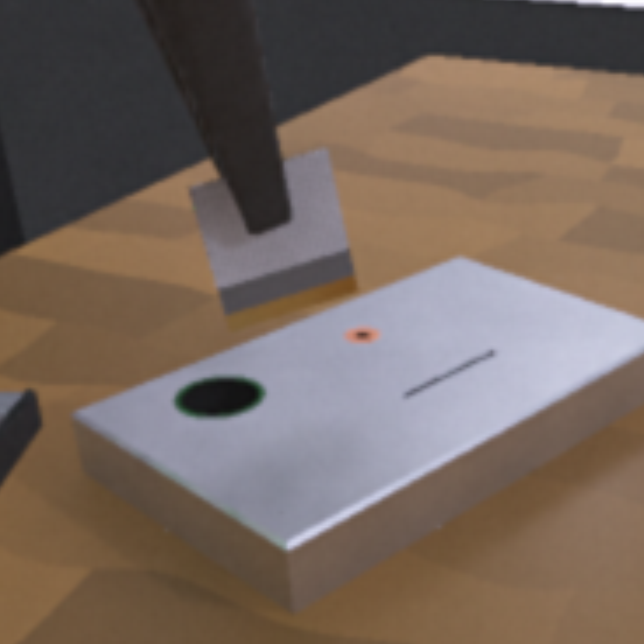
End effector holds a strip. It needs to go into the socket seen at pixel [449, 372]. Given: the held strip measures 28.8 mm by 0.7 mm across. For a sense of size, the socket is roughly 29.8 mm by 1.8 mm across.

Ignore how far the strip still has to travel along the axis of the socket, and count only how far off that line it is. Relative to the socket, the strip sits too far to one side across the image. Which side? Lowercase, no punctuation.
left
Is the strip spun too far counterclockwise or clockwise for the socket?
Clockwise
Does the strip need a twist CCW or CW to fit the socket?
It needs a 23° twist CCW.
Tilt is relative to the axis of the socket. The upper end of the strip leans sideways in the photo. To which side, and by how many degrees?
Left, 8°
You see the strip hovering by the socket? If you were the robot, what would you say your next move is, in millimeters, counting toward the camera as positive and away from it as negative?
-7 mm
